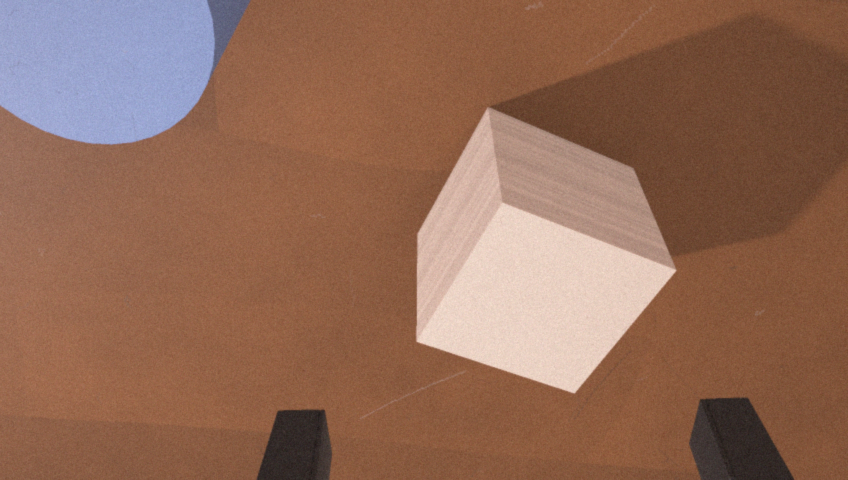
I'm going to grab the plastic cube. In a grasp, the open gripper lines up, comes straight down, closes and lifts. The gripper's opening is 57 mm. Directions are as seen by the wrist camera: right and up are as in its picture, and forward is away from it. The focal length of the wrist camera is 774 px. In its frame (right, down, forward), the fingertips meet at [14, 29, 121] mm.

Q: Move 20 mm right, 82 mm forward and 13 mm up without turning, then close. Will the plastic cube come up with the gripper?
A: No.

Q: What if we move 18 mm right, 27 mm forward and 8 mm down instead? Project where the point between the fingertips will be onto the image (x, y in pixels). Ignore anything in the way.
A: [588, 435]

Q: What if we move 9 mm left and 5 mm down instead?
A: [453, 459]

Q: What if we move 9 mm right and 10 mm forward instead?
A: [559, 412]

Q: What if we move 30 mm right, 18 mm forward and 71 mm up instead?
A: [669, 7]

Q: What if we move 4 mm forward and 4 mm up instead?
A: [507, 396]

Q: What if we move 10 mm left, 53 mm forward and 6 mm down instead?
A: [439, 395]
